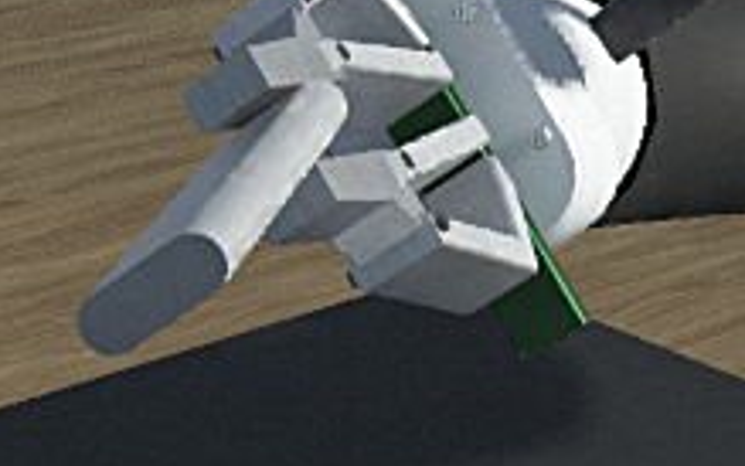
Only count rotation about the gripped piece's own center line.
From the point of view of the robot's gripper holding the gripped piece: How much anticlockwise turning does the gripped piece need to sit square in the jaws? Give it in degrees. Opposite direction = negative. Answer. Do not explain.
0
